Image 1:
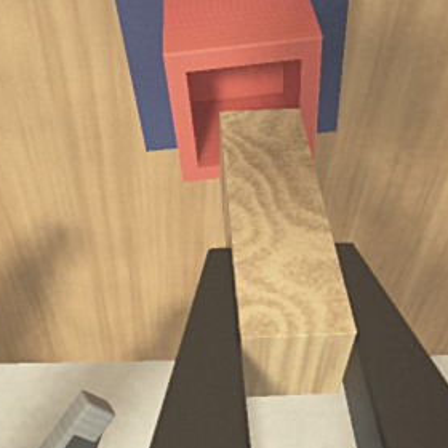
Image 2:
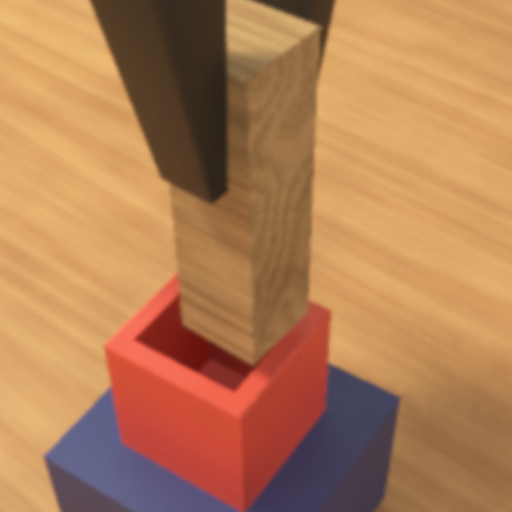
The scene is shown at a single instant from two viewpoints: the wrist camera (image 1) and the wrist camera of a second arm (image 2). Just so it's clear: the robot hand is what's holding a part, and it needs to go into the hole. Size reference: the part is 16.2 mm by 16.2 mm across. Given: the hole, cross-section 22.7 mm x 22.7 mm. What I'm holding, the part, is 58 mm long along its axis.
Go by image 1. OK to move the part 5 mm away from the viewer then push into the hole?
Not yet. That move goes the wrong way. Roll the part 4.3 degrees anticlockwise, as seen from its back end. Move the part 5 mm toward the viewer. Then guide it straight in.
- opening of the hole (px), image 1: [245, 117]
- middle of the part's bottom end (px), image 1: [257, 144]
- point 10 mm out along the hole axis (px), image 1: [249, 145]
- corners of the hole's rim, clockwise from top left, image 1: [185, 71], [301, 58], [298, 157], [197, 167]
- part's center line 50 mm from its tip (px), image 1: [287, 328]
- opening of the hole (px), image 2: [218, 326]
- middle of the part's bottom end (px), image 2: [245, 318]
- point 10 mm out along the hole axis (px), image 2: [216, 288]
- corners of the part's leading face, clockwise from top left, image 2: [182, 324], [238, 274], [308, 311], [253, 366]
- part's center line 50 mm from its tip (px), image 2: [239, 81]
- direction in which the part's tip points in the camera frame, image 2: [0.05, 0.66, 0.75]
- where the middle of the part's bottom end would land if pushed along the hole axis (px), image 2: [245, 329]
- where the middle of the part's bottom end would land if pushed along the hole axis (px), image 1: [256, 135]
